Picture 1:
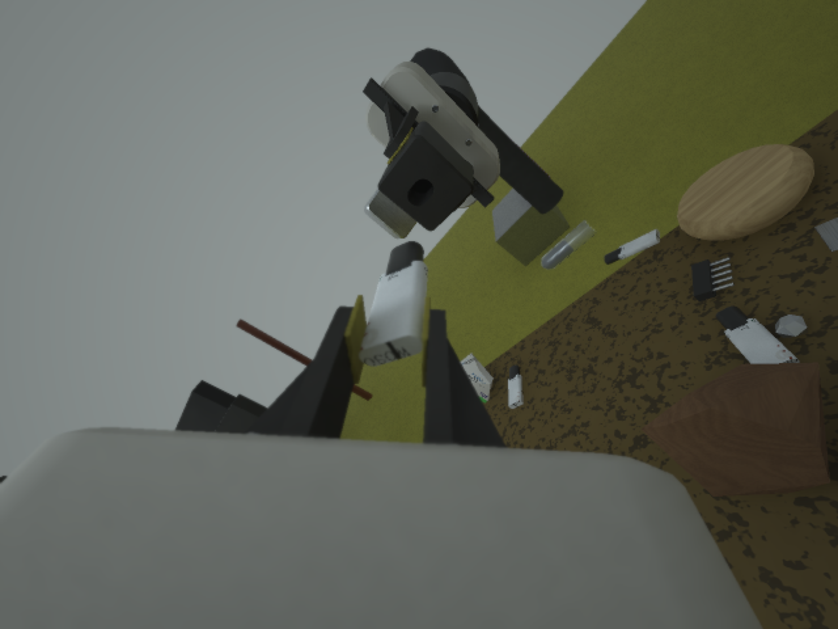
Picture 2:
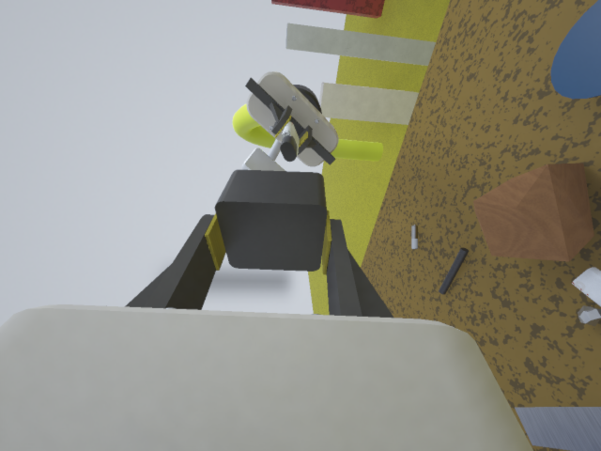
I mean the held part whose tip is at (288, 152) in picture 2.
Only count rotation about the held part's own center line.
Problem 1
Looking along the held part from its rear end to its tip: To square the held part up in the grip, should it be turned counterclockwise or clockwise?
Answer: clockwise

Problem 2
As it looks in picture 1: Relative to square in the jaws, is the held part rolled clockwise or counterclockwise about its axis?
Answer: counterclockwise

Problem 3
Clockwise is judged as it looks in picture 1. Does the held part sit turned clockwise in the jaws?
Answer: no

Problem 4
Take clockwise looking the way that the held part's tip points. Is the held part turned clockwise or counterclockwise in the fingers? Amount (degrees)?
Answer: counterclockwise, 26°
